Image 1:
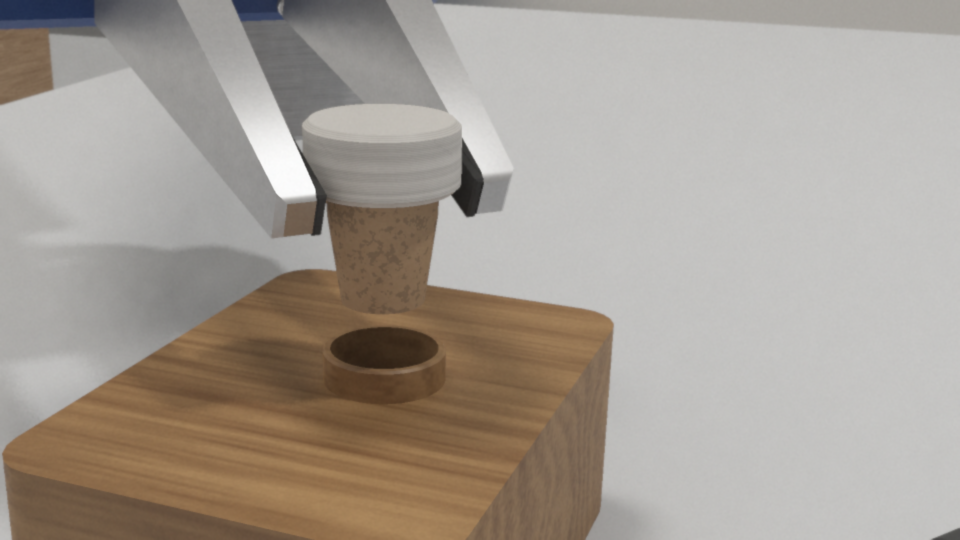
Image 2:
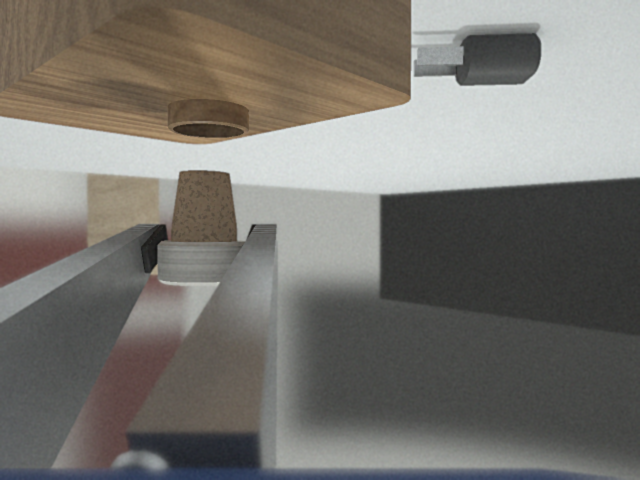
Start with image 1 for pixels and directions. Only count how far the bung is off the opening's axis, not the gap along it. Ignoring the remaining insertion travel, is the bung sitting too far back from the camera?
No.
